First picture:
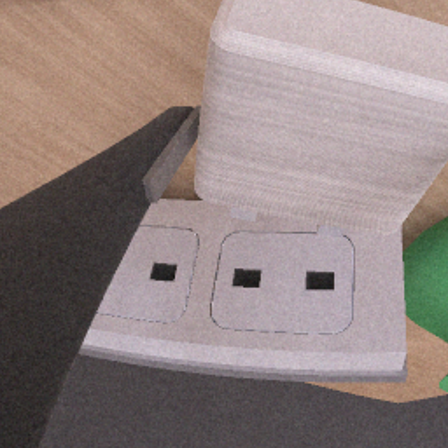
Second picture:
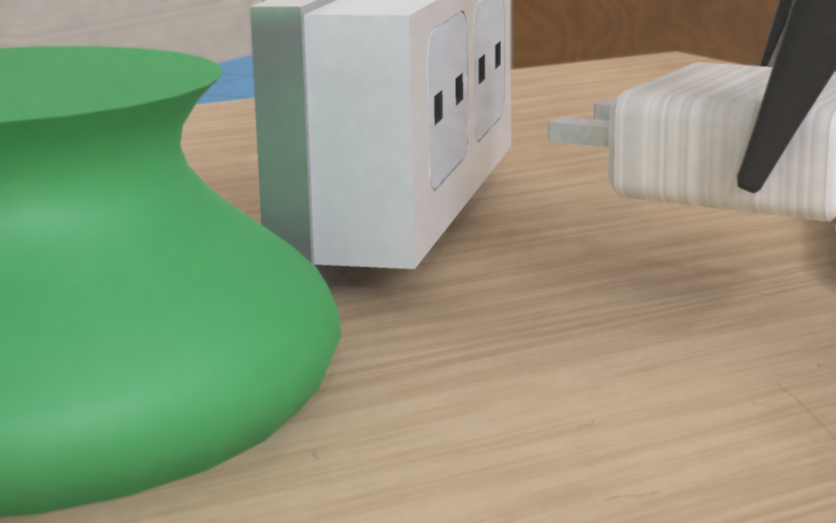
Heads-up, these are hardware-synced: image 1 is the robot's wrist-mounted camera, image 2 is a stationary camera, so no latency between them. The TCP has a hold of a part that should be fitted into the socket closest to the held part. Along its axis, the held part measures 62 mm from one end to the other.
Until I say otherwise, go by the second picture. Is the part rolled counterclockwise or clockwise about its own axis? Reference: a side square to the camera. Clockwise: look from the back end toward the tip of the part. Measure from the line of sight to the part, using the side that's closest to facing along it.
counterclockwise

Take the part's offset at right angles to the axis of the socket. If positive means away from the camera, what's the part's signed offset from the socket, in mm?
-3.8 mm

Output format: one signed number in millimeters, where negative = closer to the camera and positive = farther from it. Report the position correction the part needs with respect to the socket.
3.8

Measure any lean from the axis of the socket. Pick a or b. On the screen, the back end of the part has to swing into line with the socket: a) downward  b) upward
b

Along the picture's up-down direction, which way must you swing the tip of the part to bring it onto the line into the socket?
Downward

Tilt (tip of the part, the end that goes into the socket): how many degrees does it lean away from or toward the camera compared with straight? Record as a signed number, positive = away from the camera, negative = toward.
18°

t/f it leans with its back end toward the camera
true

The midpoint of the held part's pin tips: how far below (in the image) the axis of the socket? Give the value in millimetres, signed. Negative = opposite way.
3.9

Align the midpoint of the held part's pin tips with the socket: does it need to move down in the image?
no
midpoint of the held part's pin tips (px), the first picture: [286, 222]
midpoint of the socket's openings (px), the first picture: [282, 279]
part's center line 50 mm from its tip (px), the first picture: [340, 80]
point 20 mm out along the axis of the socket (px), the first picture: [272, 247]
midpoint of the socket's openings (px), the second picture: [449, 98]
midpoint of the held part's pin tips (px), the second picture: [577, 119]
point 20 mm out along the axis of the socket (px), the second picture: [541, 99]
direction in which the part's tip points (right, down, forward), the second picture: [-0.86, -0.13, 0.50]
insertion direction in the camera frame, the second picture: [-0.97, -0.04, 0.22]
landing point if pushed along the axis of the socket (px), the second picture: [445, 116]
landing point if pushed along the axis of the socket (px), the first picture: [298, 271]

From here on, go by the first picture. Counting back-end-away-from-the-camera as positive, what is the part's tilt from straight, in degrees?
-6 degrees

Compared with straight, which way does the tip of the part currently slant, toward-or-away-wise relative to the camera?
Away from the camera
